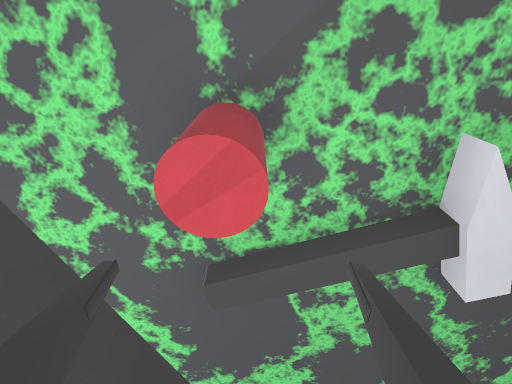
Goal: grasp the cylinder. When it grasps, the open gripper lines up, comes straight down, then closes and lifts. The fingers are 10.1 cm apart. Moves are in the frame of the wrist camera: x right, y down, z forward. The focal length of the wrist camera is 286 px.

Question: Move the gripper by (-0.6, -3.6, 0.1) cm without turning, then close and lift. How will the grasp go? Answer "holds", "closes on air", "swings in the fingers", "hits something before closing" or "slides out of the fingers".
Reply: holds

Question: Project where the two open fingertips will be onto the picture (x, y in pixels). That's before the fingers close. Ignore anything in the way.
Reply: (106, 184) and (333, 187)

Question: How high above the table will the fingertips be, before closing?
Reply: 7.1 cm

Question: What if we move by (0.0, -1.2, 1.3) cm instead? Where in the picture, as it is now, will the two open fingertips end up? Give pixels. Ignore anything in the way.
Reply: (131, 232) and (339, 234)

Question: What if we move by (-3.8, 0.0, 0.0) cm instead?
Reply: (32, 265) and (262, 267)

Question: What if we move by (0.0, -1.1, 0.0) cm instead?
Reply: (118, 239) and (347, 241)

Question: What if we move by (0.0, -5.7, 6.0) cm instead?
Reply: (162, 154) and (318, 156)
